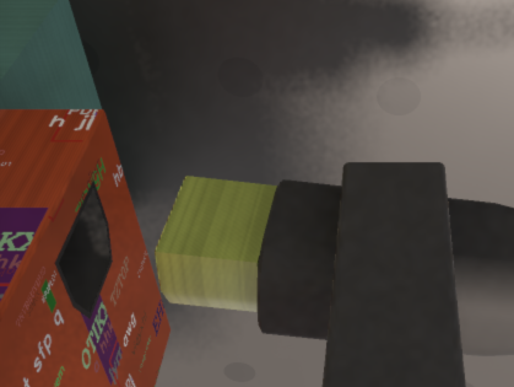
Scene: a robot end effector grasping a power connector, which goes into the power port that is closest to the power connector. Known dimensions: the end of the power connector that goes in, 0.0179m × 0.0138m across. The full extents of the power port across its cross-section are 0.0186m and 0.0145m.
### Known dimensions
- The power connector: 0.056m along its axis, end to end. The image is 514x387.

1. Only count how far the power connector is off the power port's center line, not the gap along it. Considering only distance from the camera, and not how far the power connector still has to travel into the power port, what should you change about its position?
Move it farther from the camera
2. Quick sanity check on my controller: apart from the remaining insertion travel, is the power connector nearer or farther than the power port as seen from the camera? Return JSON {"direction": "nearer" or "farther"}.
{"direction": "nearer"}
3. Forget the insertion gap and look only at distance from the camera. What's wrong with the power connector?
Too close to the camera.
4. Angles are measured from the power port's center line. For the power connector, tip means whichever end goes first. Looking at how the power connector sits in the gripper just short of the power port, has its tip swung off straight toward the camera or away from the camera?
Its tip has swung 2° toward the camera.
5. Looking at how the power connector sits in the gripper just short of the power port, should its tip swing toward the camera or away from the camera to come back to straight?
Its tip should swing 2° away from the camera.
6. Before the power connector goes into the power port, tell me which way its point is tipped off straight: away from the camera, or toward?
Toward
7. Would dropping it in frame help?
Yes
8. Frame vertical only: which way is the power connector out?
Toward the top
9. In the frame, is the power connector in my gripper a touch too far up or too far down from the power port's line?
up
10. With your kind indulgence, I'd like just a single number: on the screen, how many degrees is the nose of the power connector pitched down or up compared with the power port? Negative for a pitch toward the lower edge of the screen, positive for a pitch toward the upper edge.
+6°
